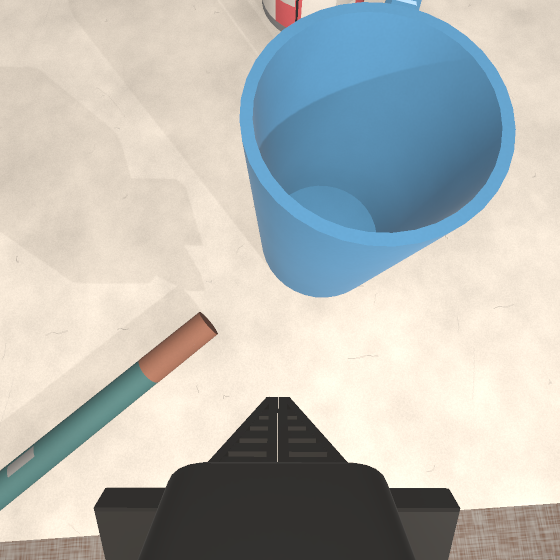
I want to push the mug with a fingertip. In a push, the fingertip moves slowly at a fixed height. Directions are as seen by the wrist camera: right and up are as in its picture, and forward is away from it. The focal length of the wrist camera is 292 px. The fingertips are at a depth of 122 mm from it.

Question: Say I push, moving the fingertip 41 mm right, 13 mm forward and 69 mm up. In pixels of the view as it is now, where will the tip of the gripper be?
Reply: (367, 243)

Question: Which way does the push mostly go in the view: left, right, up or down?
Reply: up

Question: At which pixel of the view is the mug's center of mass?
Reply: (338, 194)

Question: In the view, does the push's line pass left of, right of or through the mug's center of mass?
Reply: Right of it

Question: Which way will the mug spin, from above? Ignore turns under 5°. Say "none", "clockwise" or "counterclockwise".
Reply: counterclockwise

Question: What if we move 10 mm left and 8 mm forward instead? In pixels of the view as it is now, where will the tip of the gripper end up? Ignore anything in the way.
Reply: (255, 395)

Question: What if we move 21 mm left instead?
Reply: (227, 403)

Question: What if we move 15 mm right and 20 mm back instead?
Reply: (322, 428)
